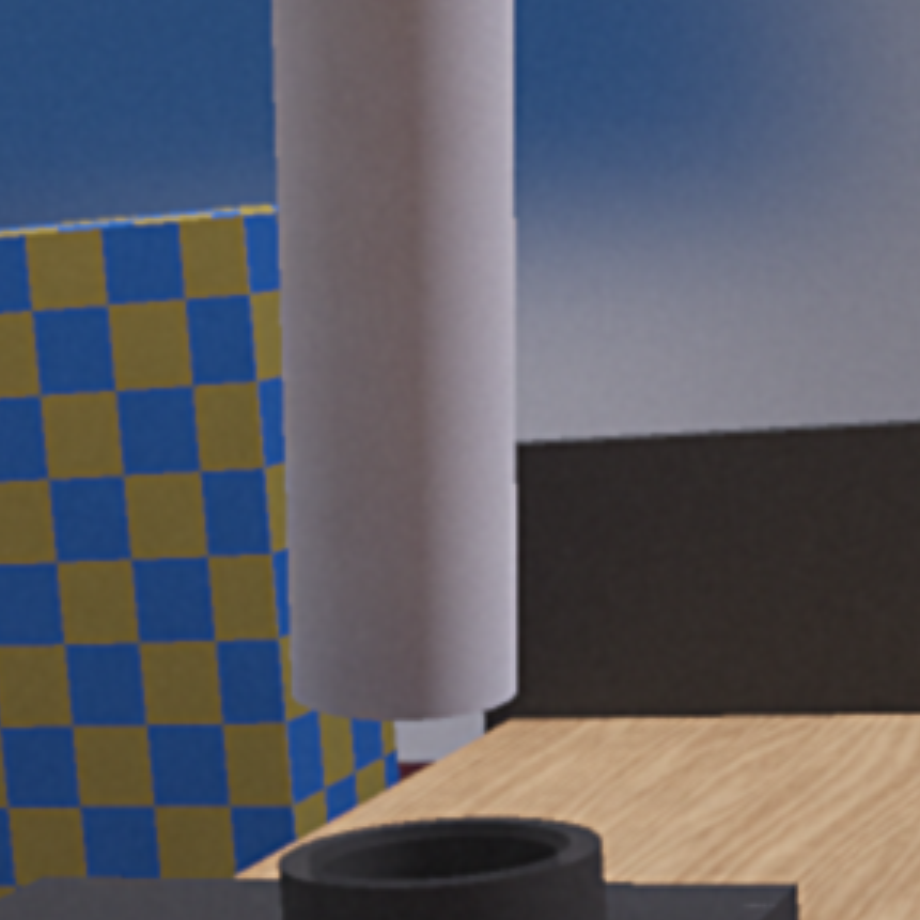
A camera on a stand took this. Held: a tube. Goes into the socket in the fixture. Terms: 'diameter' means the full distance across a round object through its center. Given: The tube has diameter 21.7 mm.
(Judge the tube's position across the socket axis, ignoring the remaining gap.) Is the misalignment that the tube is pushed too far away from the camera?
Yes

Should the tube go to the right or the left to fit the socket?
It should go to the right.

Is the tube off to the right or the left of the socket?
It's off to the left.

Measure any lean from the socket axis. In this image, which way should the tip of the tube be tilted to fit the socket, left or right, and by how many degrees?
Right, 3 degrees

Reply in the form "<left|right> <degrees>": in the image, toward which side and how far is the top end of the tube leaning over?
right 3

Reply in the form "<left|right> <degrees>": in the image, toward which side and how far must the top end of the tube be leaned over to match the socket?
left 3

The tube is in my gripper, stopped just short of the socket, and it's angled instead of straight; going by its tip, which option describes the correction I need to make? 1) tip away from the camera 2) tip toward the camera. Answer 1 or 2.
2

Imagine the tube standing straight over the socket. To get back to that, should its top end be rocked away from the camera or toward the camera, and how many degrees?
Away from the camera, 7 degrees.
